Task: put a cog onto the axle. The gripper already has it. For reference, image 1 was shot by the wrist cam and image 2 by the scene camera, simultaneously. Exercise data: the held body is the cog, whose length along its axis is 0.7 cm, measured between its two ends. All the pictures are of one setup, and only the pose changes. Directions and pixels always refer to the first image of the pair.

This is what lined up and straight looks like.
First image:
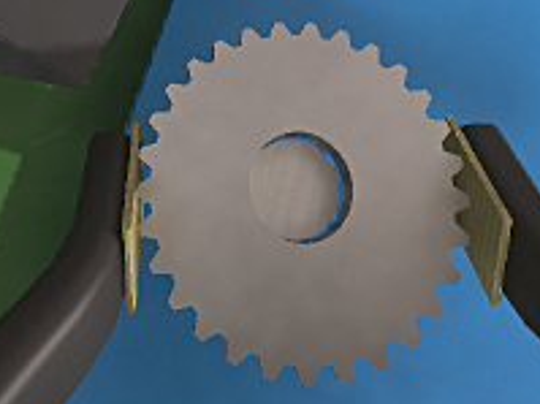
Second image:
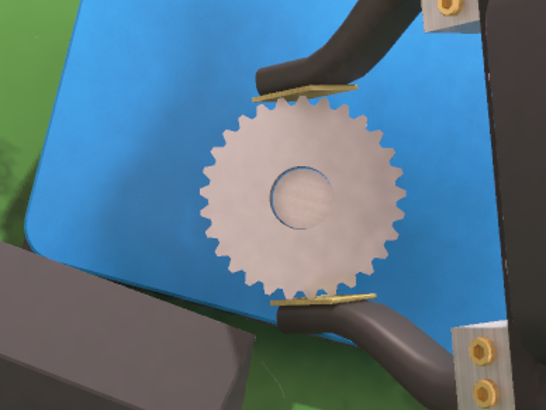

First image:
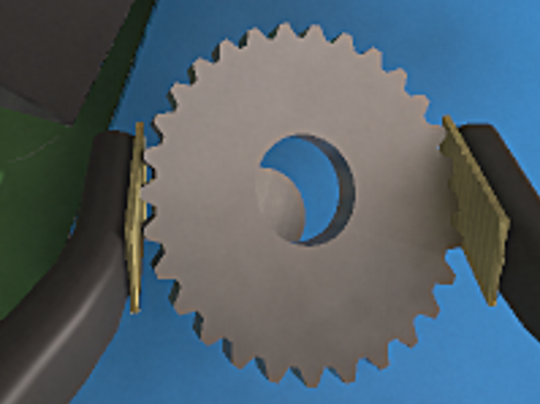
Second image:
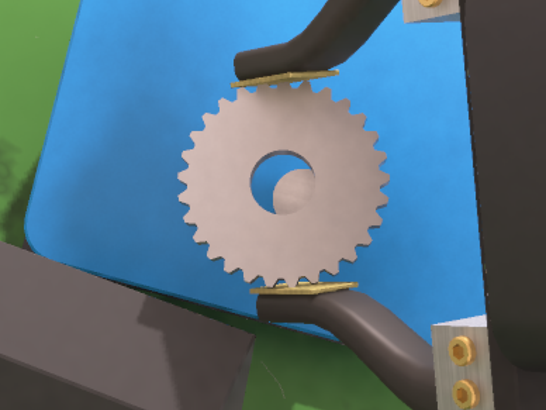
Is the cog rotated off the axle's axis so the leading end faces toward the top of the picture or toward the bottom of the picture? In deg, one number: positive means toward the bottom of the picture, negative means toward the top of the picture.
-1
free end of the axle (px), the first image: (262, 213)

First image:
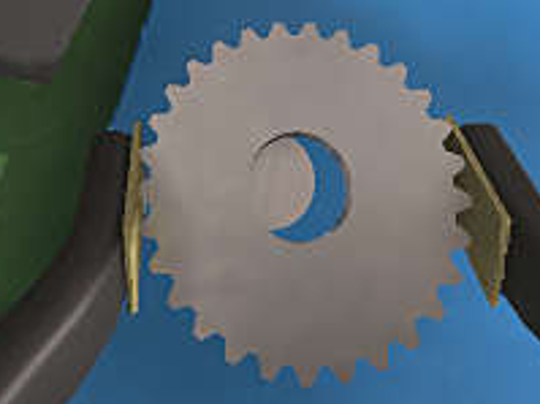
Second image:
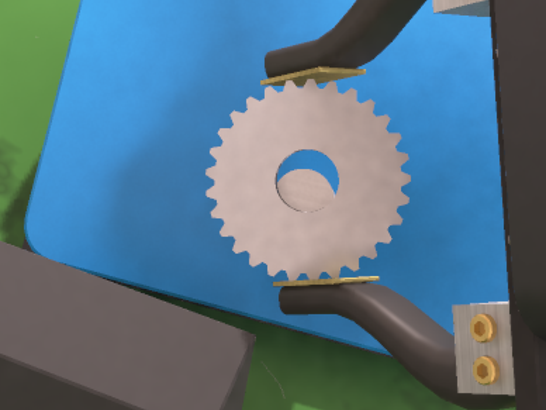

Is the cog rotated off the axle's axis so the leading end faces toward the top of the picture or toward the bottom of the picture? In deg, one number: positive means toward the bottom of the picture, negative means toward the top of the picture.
0
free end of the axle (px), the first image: (267, 177)

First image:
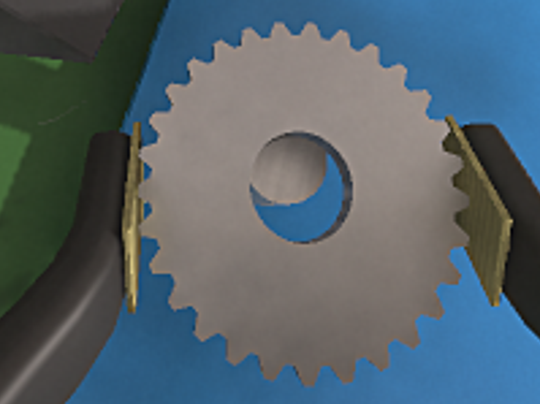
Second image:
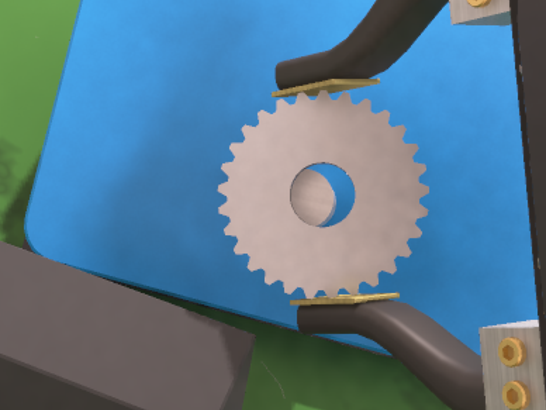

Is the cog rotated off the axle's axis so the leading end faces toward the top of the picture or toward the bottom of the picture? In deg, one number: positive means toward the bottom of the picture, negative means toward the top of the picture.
0
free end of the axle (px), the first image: (284, 157)

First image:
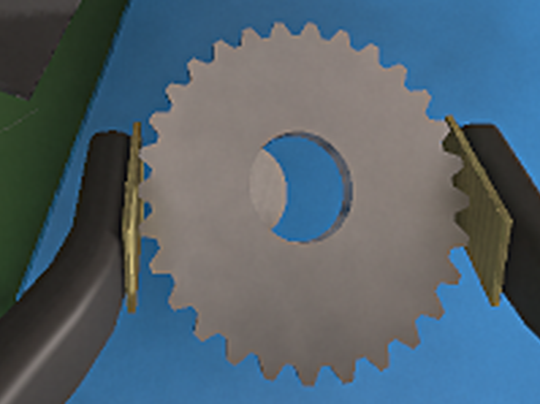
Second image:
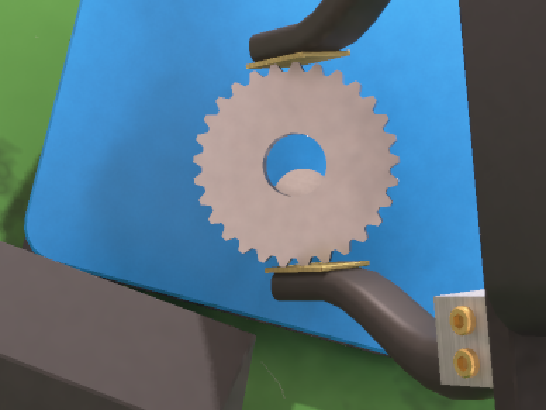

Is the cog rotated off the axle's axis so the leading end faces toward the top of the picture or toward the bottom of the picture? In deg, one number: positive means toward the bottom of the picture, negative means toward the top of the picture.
3
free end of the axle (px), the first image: (241, 190)
